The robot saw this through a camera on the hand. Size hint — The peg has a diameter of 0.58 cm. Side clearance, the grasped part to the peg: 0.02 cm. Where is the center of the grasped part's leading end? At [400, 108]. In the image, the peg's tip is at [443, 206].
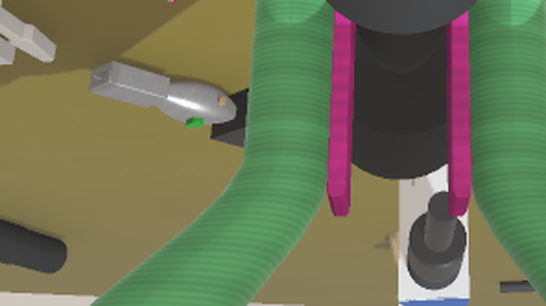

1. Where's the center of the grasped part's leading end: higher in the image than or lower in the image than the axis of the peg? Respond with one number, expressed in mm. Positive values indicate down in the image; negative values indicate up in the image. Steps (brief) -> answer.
Leading end at [400, 108], peg at [443, 206]
Gap along the axis ≈ 69.8 mm
Pushed straight on, it lands at [398, 235]
Its miss has a component of 28.8 px down in the image
Scale that way ≈ 5.49 px/mm
Offset = 28.8 / 5.49 = 5.2 mm
Answer: 5.2

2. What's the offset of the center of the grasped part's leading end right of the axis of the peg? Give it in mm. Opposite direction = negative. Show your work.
Leading end at [400, 108], peg at [443, 206]
Gap along the axis ≈ 69.8 mm
Pushed straight on, it lands at [398, 235]
Its miss has a component of 45.0 px left
Scale that way ≈ 5.48 px/mm
Offset = 45.0 / 5.48 = 8.2 mm
Answer: -8.2
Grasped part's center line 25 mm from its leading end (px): [400, 24]
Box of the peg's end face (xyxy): [428, 191, 459, 222]
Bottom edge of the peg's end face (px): [443, 222]
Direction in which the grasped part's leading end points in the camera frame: [-0.02, 0.44, 0.90]
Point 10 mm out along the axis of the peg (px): [446, 192]
